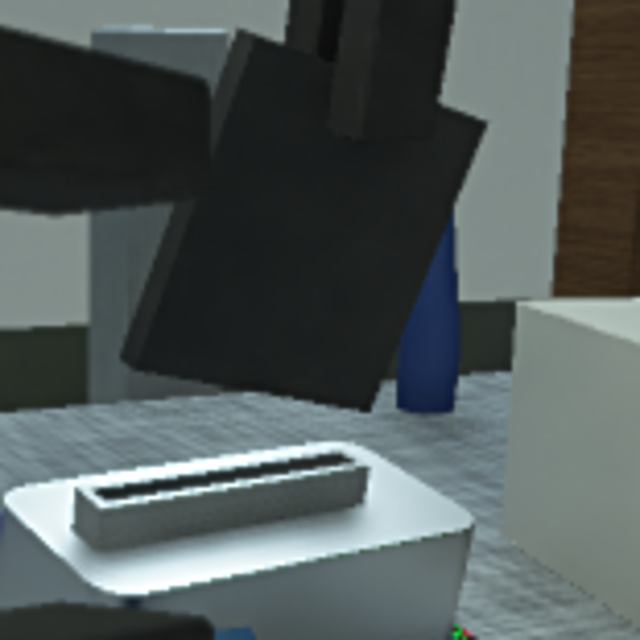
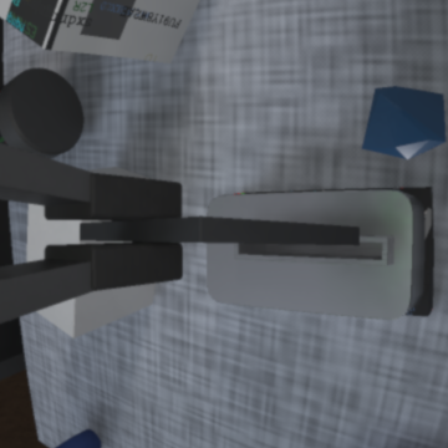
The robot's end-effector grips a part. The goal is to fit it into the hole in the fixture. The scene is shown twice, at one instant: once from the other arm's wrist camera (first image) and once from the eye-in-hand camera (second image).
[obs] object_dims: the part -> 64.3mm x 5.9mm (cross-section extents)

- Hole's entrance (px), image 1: [229, 475]
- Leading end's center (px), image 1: [251, 388]
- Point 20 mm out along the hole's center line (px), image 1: [241, 388]
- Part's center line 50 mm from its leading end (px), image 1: [340, 156]
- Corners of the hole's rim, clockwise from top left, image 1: [89, 489], [339, 451], [357, 462], [105, 502]
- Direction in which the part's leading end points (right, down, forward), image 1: [-0.34, 0.91, 0.25]
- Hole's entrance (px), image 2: [305, 248]
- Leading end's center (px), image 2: [285, 236]
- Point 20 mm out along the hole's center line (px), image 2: [284, 250]
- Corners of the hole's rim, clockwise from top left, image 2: [238, 239], [382, 242], [382, 260], [238, 254]
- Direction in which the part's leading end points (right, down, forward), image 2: [0.81, 0.02, 0.59]
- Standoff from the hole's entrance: 22 mm
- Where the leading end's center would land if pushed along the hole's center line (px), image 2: [309, 235]
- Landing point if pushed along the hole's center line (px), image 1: [237, 486]
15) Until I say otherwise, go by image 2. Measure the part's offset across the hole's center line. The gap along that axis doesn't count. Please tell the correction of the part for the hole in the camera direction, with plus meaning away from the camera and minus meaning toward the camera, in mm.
+2 mm
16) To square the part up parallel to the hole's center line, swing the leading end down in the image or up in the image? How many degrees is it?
Up, 3°
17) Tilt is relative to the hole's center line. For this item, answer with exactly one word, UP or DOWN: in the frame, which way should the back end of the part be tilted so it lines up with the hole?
DOWN
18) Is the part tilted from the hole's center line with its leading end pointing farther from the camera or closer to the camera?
Closer
